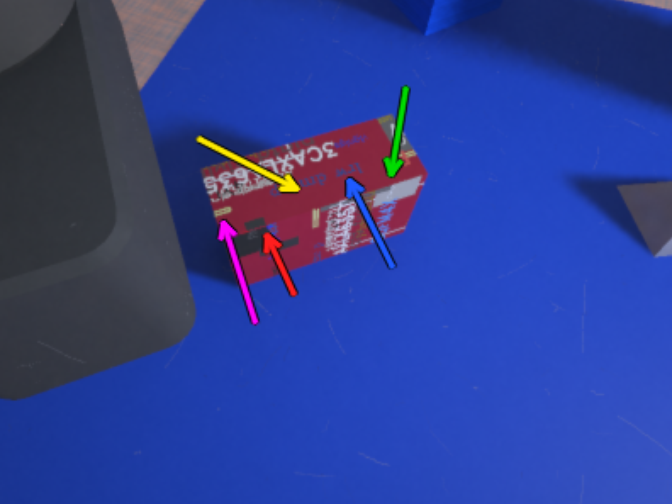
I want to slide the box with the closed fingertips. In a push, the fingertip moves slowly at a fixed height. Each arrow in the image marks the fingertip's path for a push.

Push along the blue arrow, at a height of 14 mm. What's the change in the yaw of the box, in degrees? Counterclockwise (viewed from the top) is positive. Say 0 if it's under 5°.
46
